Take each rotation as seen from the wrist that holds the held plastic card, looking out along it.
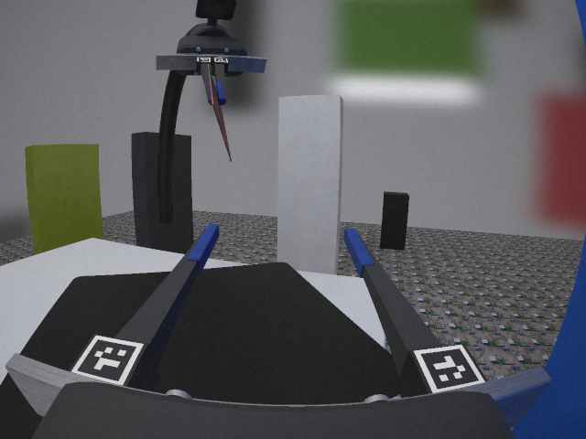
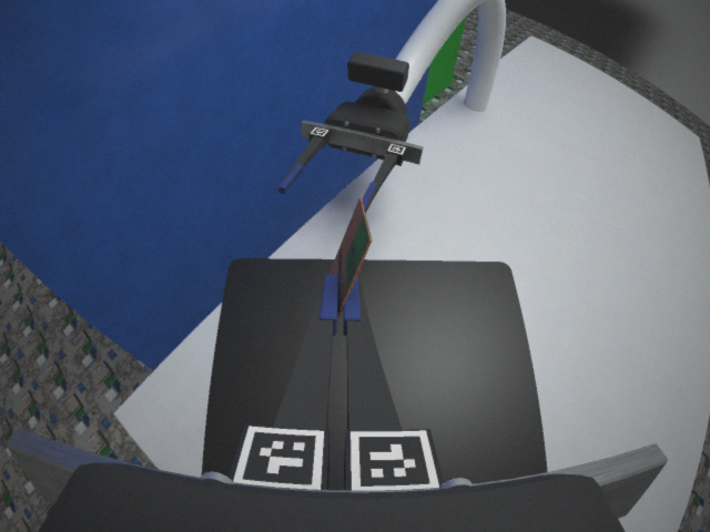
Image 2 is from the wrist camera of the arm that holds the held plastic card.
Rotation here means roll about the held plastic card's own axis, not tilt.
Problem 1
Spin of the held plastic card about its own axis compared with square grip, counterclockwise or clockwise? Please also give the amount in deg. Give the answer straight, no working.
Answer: 20° clockwise

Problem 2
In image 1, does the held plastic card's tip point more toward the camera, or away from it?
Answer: toward
